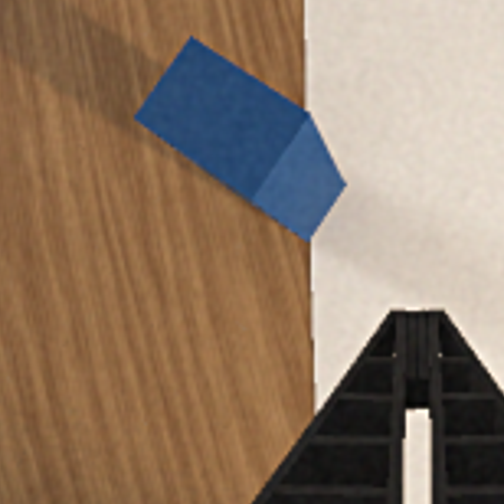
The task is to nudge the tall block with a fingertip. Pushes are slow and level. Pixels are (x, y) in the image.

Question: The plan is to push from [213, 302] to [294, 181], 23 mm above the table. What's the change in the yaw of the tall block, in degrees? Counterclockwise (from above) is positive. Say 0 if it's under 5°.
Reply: 39
